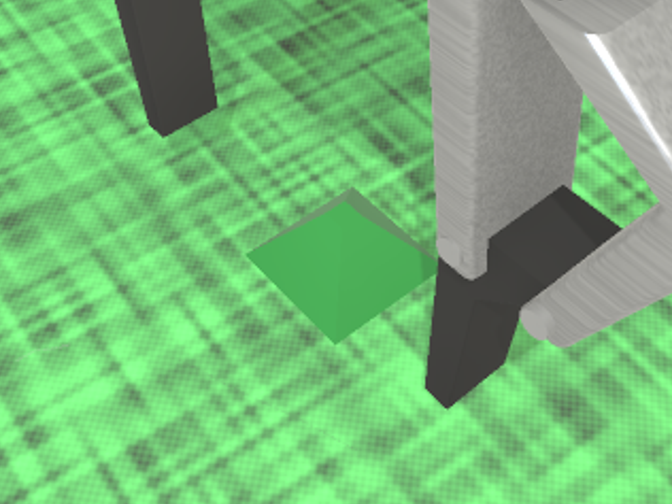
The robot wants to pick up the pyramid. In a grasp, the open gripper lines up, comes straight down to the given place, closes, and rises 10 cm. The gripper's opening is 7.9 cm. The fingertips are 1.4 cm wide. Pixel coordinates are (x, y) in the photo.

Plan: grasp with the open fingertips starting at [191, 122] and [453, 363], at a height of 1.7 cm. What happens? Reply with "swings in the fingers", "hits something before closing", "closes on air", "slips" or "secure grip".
closes on air
